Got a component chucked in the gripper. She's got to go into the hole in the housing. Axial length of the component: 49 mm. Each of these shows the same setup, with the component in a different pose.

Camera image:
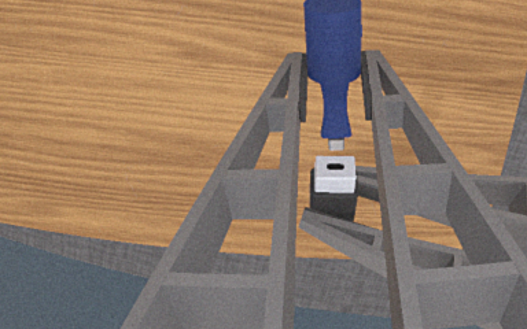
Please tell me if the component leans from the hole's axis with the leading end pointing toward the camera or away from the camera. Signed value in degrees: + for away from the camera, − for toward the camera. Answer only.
-7
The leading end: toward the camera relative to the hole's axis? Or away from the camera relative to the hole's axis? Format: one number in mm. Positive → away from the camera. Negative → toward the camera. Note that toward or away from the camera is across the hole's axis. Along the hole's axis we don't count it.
1.8
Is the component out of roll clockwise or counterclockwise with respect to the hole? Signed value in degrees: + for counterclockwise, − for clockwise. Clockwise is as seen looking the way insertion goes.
1
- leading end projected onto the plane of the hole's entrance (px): (335, 162)
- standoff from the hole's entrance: 6.8 mm

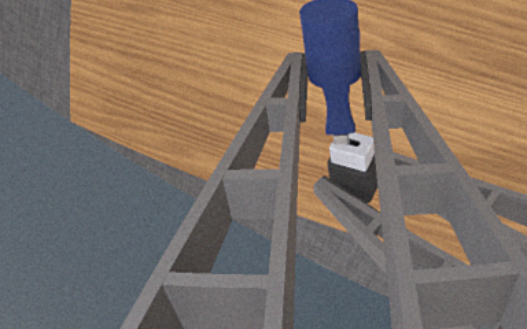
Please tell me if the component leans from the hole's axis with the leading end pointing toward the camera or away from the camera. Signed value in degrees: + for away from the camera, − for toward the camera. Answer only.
0
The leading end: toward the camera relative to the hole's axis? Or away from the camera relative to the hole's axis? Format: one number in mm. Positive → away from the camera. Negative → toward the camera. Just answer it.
-5.0
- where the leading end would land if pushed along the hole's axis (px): (343, 154)
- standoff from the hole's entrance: 5.8 mm

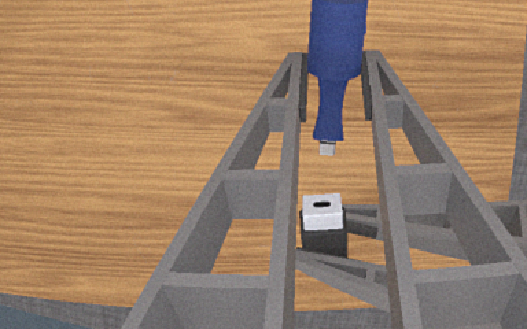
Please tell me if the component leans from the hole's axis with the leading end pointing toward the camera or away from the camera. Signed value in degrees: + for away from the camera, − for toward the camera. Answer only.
-7
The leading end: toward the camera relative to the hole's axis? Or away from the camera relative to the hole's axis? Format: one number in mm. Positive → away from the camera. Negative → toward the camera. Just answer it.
2.8
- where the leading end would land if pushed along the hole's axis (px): (329, 197)
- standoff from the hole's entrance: 19.4 mm

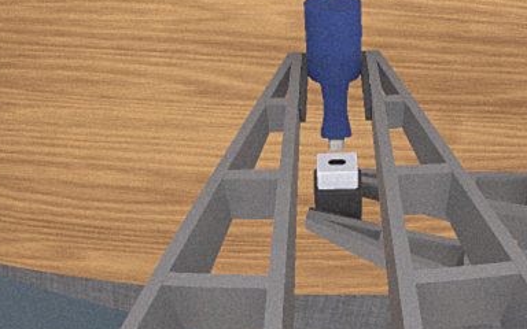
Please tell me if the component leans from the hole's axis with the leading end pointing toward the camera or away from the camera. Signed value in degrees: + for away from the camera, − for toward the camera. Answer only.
0
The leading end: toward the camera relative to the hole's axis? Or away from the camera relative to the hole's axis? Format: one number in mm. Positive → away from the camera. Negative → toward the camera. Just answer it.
0.0
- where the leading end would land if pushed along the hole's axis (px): (337, 162)
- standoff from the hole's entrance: 5.8 mm

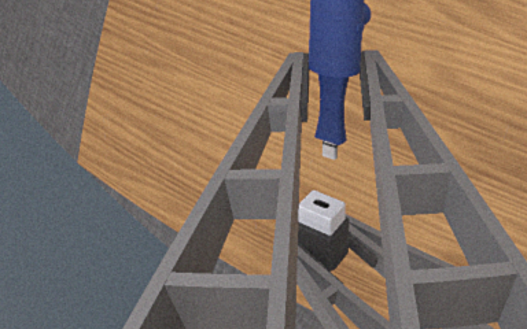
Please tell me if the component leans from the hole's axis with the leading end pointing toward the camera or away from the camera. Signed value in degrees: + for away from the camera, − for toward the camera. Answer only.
-7
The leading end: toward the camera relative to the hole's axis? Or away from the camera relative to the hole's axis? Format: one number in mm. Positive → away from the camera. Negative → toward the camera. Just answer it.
-0.2
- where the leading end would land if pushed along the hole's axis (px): (330, 204)
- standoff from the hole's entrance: 19.1 mm

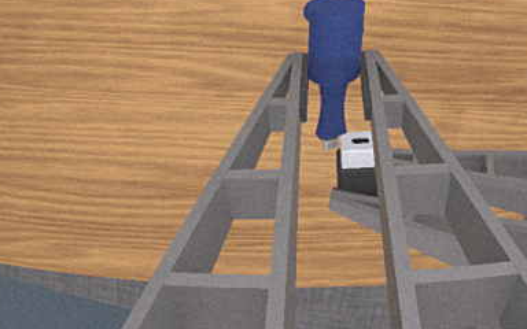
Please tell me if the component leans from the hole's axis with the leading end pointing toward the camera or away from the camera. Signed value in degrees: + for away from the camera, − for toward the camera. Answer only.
1
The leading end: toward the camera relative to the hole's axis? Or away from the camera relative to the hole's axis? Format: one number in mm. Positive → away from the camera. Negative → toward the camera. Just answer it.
-4.1
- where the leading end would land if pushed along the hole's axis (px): (330, 149)
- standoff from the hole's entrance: 1.1 mm

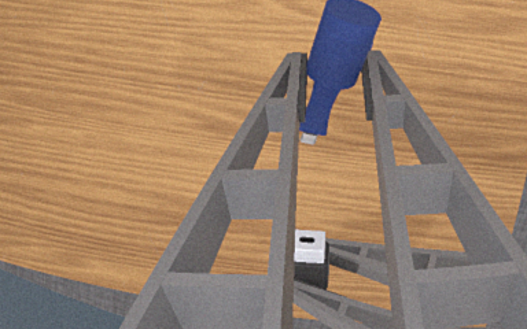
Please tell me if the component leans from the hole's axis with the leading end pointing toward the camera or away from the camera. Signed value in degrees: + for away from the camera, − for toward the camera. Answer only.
6
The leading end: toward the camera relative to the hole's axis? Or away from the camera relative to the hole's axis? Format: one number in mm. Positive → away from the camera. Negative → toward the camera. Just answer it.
6.2
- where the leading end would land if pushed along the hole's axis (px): (309, 226)
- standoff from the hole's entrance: 41.0 mm

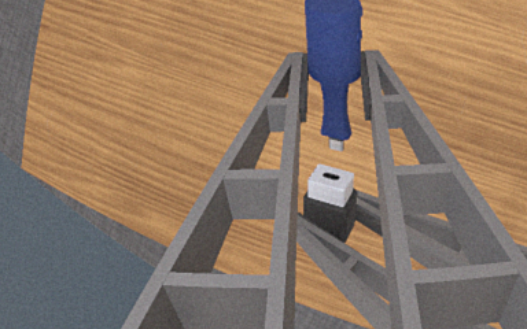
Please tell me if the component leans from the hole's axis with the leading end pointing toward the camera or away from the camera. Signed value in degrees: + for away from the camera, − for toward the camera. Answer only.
4
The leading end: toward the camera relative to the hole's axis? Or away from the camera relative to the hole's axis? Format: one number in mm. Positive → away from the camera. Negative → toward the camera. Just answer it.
0.9
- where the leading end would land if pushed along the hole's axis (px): (335, 174)
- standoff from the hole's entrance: 10.6 mm
